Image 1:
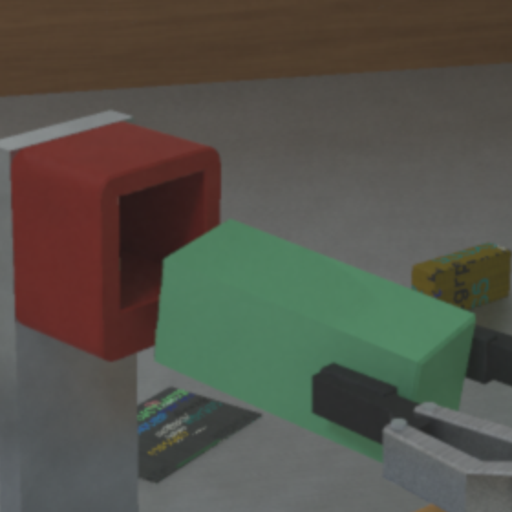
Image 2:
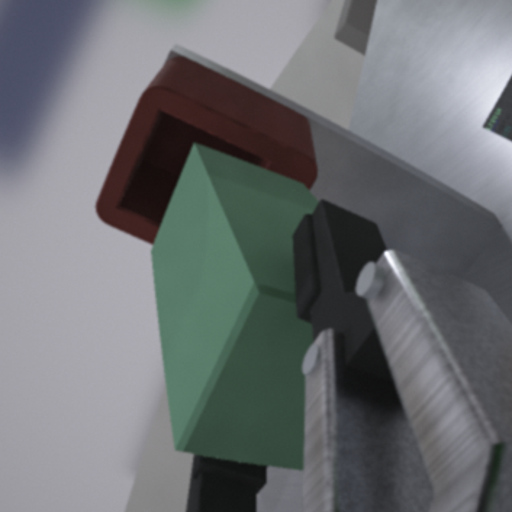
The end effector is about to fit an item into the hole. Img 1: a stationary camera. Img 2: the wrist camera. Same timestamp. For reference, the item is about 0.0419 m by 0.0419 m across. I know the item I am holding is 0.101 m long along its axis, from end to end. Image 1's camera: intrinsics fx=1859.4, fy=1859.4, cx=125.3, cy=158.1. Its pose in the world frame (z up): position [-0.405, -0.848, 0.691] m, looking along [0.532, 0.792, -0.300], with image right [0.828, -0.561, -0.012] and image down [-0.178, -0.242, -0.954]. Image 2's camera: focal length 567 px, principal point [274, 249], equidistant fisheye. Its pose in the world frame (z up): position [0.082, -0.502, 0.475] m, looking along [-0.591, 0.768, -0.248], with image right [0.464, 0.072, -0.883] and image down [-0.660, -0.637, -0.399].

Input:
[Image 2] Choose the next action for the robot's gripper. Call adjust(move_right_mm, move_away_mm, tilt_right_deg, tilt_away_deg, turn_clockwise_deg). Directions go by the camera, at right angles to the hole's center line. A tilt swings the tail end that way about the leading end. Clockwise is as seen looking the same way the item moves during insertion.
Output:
adjust(-15.2, -2.7, -12, 9, 2)
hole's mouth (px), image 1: [164, 240]
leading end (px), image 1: [190, 288]
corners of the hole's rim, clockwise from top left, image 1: [120, 197], [206, 171], [205, 280], [121, 310]
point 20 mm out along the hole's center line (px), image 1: [203, 253]
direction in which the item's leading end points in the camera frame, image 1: [-0.81, -0.31, 0.50]
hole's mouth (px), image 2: [190, 184]
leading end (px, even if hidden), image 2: [226, 215]
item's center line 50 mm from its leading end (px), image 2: [255, 281]
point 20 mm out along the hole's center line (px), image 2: [182, 210]
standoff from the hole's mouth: 12.2 mm
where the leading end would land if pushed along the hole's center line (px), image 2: [228, 200]
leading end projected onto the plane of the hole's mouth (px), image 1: [166, 279]
